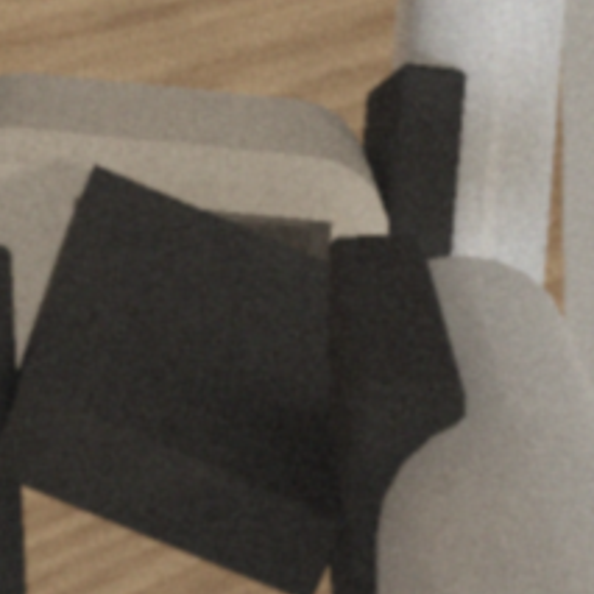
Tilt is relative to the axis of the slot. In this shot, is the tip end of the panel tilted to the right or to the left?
It's tilted to the right.

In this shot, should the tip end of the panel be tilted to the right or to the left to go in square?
It should be tilted to the left.

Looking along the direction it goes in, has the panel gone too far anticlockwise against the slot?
No

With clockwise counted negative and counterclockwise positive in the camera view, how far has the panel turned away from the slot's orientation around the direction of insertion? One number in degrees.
-17.3°

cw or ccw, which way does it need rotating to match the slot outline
ccw

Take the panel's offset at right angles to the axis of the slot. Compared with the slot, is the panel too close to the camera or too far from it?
Too close

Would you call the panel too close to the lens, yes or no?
Yes

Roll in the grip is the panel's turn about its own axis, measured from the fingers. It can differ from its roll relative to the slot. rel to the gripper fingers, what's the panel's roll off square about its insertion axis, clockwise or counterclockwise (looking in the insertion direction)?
clockwise
